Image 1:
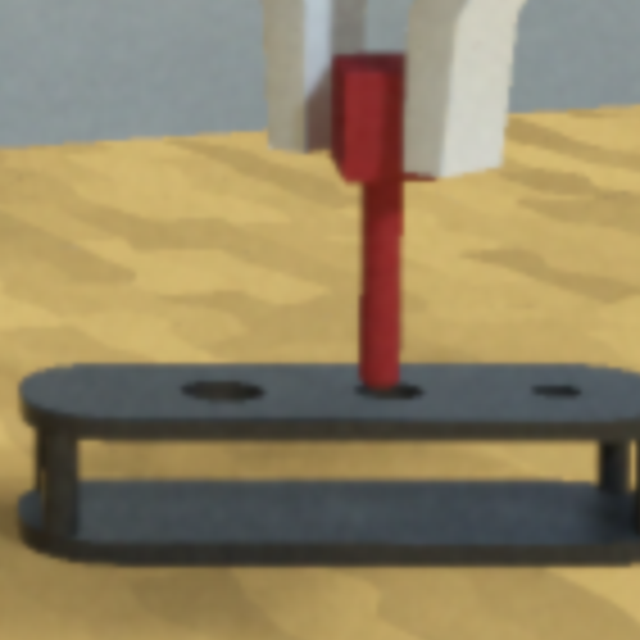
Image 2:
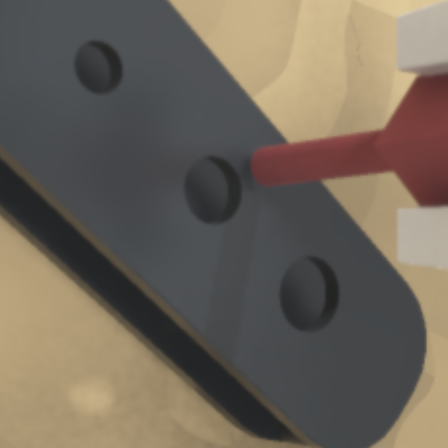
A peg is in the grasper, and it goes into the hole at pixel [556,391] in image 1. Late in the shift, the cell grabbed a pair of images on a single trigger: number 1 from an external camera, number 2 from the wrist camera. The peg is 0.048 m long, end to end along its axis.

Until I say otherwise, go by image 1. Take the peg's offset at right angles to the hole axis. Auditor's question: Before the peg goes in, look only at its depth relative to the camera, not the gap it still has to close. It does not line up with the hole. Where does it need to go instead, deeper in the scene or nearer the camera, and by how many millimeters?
Deeper in the scene, 12.4 mm
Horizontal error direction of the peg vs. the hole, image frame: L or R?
L
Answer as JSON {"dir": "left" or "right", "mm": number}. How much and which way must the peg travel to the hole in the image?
{"dir": "right", "mm": 25.0}
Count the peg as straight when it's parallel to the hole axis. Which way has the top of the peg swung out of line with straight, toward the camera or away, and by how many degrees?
Toward the camera, 4°
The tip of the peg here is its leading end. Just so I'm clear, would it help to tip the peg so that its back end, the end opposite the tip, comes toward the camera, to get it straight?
No
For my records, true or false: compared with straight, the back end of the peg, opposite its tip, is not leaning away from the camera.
True
